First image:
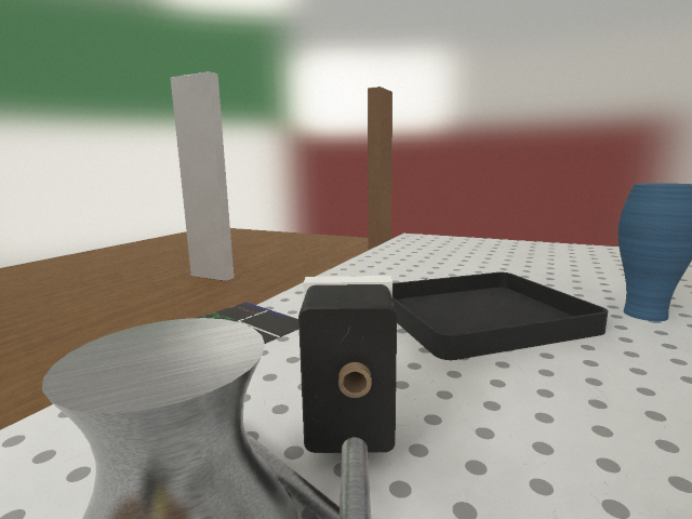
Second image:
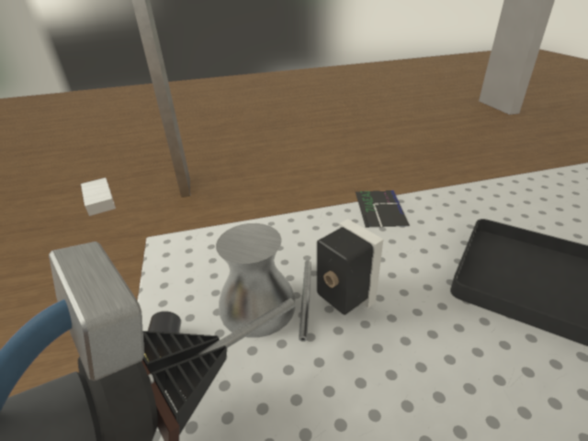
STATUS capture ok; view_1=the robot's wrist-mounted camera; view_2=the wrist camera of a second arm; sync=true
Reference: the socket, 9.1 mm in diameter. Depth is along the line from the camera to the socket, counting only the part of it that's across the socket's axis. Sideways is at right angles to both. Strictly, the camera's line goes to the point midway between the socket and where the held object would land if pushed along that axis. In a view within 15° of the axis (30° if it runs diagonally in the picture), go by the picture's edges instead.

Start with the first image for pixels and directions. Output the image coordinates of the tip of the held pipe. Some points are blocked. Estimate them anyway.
x=354, y=448

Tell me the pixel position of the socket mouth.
x=355, y=383

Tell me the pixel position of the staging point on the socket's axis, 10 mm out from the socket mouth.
x=355, y=397

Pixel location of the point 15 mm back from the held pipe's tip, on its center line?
x=354, y=485

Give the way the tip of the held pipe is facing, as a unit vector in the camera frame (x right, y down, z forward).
[0.01, -0.19, 0.98]

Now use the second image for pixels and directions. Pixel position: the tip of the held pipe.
x=292, y=302

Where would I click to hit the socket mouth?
x=329, y=280

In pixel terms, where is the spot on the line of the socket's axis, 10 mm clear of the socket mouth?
x=320, y=286

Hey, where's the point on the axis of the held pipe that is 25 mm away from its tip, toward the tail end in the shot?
x=266, y=318

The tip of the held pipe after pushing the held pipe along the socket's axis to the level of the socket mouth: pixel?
x=328, y=278

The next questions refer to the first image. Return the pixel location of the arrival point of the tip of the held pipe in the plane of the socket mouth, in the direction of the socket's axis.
x=353, y=379

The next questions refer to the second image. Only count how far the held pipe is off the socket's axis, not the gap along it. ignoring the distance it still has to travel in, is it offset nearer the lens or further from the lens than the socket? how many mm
nearer the lens, 0.9 mm

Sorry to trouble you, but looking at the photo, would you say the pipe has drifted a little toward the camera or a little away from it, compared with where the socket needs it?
toward

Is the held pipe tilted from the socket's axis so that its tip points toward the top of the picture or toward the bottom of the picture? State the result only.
down

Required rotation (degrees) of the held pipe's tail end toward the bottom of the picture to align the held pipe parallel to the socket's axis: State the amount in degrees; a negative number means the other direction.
2

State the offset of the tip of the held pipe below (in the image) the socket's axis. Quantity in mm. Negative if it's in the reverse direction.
-1.3

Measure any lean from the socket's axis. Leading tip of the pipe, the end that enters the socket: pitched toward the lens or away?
Away

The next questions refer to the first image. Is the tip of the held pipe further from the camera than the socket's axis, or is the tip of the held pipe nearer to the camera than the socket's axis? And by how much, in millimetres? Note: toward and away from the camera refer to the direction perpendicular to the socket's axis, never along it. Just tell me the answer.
nearer, 1.5 mm
